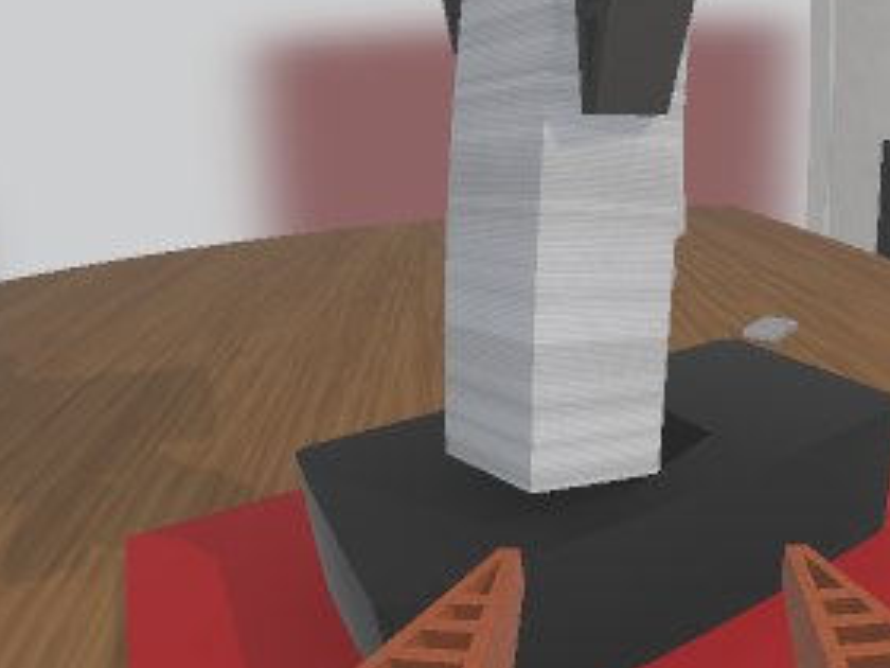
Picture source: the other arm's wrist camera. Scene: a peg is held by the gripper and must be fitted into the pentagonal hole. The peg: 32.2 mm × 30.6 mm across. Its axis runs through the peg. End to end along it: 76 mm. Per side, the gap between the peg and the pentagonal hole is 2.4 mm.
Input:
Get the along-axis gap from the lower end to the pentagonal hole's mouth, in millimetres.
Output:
4.3 mm
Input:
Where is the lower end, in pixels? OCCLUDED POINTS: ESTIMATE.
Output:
x=556, y=450
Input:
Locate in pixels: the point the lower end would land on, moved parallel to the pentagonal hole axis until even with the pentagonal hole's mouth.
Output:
x=558, y=475
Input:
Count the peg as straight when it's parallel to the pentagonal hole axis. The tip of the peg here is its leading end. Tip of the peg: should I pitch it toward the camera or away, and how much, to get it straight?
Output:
Away, 6°
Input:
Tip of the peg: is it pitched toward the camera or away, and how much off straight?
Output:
Toward, 6°
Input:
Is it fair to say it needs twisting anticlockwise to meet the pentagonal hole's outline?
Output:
Yes
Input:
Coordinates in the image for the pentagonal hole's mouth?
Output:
x=598, y=434
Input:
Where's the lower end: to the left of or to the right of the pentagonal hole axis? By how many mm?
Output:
Left, 7.0 mm
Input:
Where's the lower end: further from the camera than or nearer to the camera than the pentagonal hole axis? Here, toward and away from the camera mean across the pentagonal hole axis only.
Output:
Nearer
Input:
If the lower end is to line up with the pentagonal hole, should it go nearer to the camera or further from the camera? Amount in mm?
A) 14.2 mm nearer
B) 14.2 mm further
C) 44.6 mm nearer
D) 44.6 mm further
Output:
B
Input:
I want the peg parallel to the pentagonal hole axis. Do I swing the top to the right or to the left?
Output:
Left
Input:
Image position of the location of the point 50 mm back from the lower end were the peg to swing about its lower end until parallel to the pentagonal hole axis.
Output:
x=541, y=113
